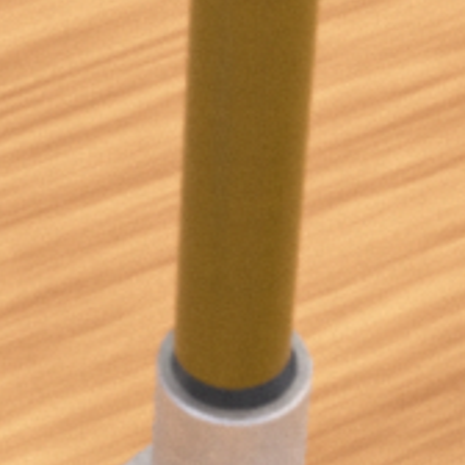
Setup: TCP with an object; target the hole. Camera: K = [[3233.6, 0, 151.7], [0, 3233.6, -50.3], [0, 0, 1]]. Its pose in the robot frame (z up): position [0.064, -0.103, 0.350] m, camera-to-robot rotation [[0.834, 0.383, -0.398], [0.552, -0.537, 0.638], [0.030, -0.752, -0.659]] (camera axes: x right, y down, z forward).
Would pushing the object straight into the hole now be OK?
Yes. It's lined up and straight, so push it straight in.

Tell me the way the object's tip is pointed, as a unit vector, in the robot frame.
[0.00, 0.00, -1.00]

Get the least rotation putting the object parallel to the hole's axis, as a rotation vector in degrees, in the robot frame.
[0, 0, 0]

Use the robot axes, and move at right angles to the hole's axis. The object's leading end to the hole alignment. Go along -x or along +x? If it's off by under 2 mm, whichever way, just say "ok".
ok

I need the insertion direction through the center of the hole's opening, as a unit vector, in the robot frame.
[0.00, 0.00, -1.00]

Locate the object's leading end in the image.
(232, 343)

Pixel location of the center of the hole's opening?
(234, 362)

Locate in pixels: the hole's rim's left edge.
(170, 357)

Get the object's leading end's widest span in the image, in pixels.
119

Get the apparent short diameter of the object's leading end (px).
88

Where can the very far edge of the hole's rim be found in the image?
(237, 315)

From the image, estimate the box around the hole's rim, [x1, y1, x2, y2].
[171, 315, 297, 411]

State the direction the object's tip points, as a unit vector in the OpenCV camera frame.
[-0.03, 0.75, 0.66]

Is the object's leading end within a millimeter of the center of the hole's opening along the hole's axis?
No

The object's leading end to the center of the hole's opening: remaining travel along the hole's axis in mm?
3.4 mm

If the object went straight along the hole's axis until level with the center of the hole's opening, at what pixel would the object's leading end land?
(231, 362)
